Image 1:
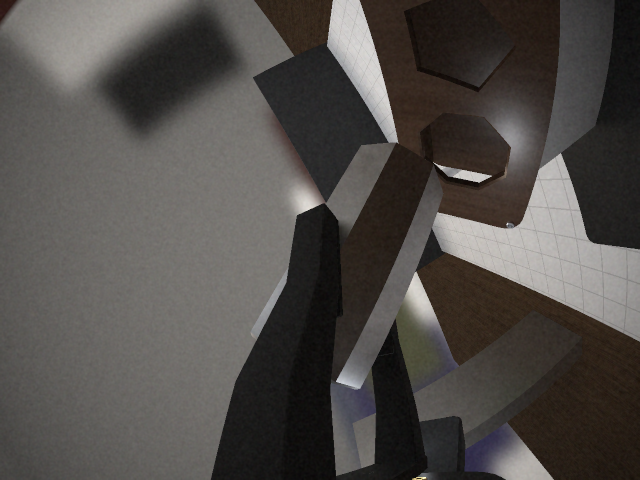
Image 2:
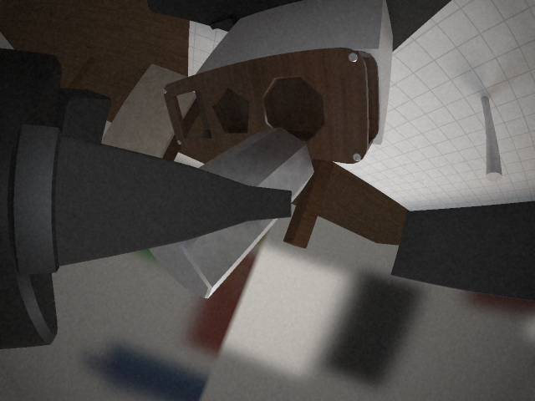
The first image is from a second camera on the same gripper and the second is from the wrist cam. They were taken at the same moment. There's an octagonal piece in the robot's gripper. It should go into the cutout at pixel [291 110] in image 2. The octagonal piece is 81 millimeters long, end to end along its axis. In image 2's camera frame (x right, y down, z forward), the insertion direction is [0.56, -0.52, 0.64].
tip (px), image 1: (397, 177)
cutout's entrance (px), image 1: (463, 154)
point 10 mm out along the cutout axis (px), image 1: (459, 169)
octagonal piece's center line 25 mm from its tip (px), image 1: (374, 224)
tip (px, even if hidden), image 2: (280, 160)
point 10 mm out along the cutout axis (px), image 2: (282, 113)
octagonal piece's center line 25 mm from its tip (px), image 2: (256, 181)
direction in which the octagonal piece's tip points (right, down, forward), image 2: [0.53, -0.53, 0.66]
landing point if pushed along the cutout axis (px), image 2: (297, 148)
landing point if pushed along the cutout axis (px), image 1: (410, 148)
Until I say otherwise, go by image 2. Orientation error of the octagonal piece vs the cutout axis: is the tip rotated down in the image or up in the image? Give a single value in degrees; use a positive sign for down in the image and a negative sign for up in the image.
-1.4
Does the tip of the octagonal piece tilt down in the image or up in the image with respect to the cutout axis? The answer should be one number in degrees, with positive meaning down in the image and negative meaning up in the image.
-1.4
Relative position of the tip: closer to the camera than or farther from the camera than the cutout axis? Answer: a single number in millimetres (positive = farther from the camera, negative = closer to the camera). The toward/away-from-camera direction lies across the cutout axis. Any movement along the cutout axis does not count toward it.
11.3
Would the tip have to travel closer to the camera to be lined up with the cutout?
yes
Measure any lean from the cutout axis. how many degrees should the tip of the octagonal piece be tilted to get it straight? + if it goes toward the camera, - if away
+2.0°
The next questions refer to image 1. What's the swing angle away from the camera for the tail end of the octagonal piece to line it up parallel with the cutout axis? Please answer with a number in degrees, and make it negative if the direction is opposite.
-2.4
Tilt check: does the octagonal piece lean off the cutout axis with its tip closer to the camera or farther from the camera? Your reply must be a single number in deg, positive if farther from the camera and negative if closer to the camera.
-2.4
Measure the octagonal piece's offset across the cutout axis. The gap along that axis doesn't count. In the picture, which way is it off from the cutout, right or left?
left
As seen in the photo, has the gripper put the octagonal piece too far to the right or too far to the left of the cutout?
It has put it too far to the left.
